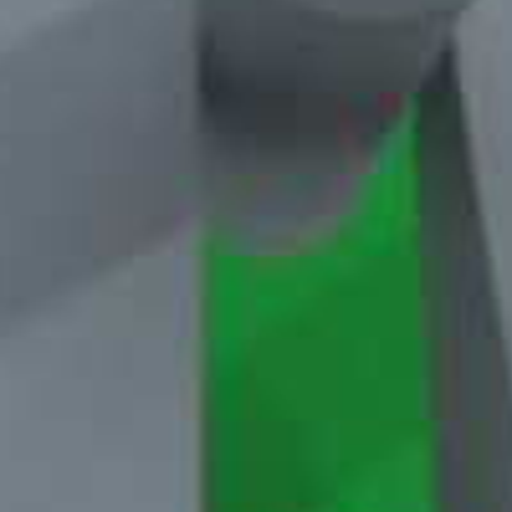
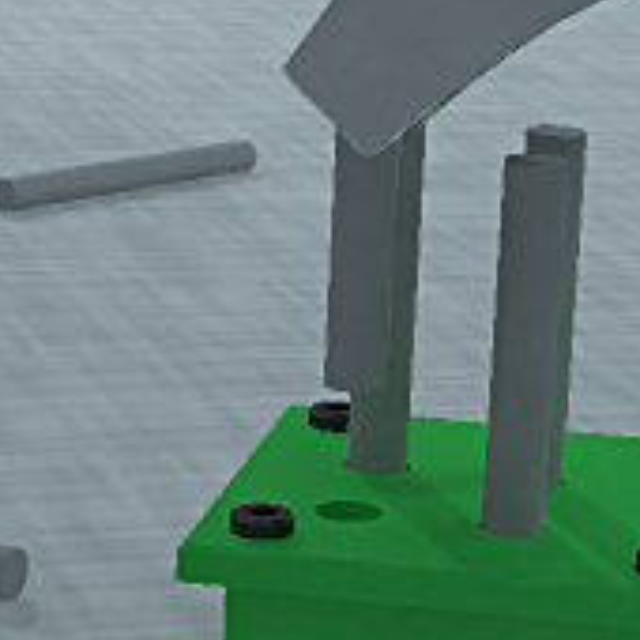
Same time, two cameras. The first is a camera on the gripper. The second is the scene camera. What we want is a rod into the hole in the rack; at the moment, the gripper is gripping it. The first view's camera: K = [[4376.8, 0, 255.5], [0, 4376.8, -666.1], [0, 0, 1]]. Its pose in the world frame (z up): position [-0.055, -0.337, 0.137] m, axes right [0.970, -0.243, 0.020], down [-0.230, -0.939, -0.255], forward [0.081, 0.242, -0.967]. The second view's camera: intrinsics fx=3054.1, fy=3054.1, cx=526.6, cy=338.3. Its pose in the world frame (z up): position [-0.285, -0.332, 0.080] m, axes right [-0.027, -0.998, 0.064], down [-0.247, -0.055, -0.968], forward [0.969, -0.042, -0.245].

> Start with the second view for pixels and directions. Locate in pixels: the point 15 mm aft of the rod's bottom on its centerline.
(364, 200)

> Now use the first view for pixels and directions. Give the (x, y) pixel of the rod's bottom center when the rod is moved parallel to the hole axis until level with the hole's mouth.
(271, 158)

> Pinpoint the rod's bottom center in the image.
(280, 130)

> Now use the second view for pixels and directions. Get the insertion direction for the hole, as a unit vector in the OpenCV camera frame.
[-0.06, 0.97, 0.24]

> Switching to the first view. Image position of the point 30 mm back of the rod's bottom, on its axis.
(318, 16)

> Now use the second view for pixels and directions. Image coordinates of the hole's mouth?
(348, 511)

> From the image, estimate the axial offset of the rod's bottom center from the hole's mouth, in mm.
10.5 mm

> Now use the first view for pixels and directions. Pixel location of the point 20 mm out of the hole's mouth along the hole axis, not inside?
(288, 100)

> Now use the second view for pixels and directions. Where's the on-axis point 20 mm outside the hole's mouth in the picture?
(361, 269)

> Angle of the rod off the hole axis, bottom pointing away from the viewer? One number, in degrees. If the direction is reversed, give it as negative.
0

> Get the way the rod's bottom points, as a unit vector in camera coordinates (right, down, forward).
[-0.06, 0.97, 0.24]

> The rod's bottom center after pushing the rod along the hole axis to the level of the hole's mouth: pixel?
(348, 511)

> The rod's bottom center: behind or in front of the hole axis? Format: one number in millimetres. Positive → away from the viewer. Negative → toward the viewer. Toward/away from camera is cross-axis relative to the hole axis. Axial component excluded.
0.1

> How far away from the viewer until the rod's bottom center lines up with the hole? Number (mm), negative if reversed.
-0.1

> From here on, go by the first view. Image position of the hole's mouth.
(269, 158)

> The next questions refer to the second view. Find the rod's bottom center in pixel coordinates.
(355, 385)

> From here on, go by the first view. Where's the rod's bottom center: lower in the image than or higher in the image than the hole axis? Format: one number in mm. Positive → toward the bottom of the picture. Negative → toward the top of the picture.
0.0
